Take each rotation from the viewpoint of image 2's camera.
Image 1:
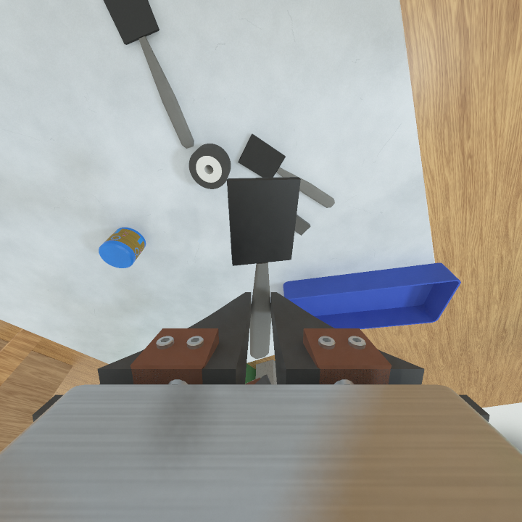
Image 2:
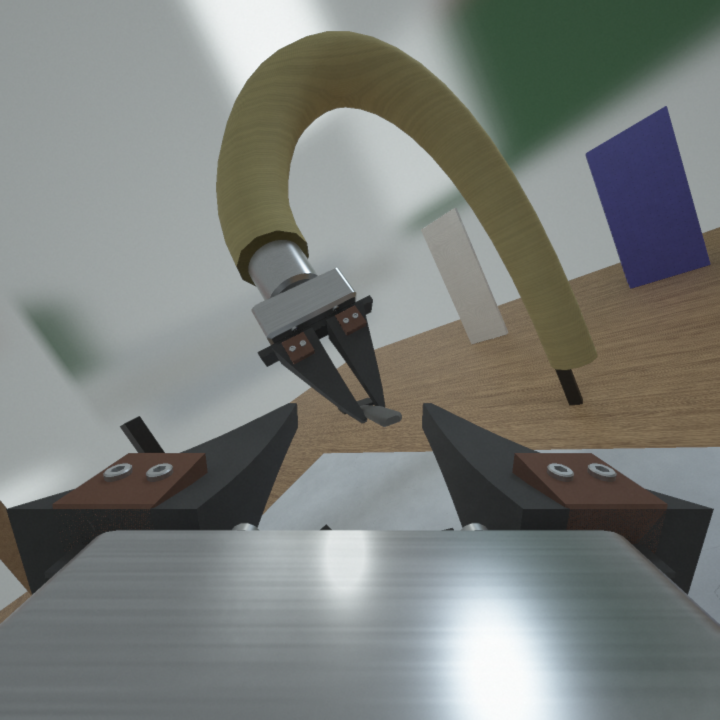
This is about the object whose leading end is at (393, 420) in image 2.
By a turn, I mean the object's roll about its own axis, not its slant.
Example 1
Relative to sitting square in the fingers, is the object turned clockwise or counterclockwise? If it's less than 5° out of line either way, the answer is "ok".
clockwise

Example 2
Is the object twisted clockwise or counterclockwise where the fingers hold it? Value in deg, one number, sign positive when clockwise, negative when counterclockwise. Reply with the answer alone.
13

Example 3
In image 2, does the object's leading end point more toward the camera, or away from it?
toward
